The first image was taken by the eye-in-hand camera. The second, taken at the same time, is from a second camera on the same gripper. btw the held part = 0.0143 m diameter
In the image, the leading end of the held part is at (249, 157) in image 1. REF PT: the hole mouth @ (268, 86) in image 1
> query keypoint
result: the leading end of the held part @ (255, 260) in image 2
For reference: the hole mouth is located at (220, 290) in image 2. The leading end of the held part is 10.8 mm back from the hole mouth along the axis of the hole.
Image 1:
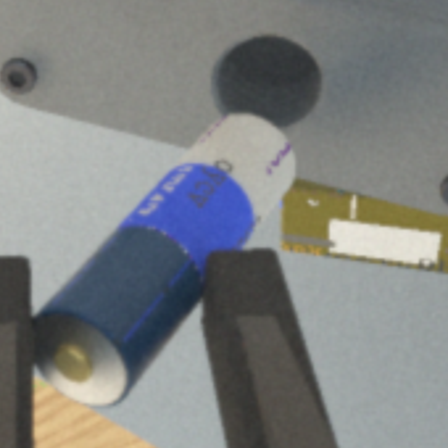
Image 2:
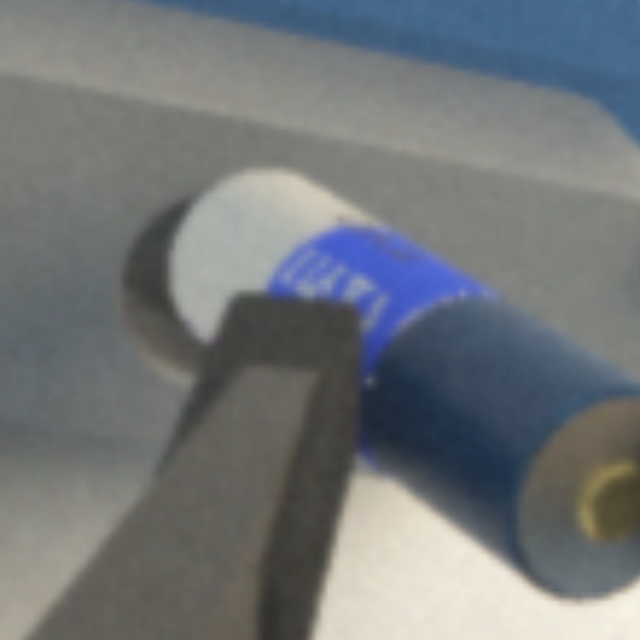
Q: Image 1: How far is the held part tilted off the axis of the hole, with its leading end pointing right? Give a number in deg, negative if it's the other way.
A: 18

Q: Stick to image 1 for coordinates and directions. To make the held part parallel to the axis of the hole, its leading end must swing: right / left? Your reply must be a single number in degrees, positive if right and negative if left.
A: -18

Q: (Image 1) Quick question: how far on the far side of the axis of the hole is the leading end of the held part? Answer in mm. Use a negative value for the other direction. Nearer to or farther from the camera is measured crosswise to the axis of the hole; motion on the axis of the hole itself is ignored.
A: 6.1

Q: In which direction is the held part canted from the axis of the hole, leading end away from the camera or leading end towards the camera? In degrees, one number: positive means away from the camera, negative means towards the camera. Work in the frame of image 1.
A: -2

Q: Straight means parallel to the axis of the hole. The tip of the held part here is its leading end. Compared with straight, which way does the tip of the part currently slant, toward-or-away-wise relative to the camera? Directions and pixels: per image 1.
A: Toward the camera

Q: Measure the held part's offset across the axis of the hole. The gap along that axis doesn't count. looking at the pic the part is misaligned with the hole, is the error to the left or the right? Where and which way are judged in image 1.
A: to the left

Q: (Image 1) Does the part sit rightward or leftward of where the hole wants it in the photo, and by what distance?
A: Leftward, 0.7 mm

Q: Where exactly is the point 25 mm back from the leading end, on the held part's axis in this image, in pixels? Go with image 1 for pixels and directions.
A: (172, 247)

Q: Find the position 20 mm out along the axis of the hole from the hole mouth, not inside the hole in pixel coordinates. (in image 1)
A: (255, 154)

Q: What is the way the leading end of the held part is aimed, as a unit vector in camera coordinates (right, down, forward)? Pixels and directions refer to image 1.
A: [0.52, -0.53, 0.67]

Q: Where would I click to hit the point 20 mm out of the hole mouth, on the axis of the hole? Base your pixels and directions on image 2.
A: (253, 379)

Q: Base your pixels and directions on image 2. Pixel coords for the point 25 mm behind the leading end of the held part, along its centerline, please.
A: (412, 366)

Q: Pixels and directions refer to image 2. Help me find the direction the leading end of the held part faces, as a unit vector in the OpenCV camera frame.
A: [-0.53, -0.39, 0.76]

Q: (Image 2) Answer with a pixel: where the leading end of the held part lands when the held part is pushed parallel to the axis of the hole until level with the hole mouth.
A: (237, 218)

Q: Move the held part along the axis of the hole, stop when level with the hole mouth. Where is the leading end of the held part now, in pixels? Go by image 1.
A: (256, 121)
